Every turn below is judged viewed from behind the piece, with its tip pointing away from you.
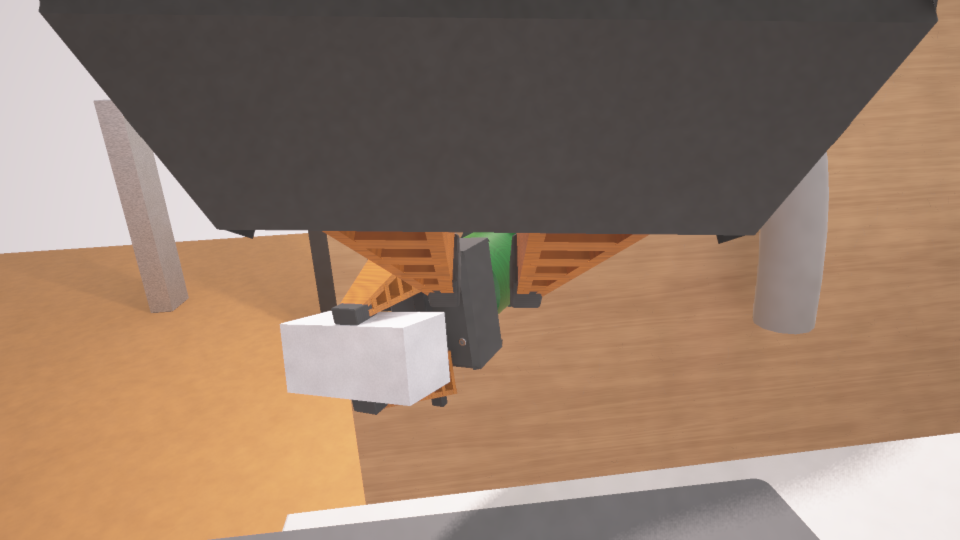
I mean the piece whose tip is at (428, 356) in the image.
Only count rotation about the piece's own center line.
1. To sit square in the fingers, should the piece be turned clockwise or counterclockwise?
clockwise
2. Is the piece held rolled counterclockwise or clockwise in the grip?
counterclockwise
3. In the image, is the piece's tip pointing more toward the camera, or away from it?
toward
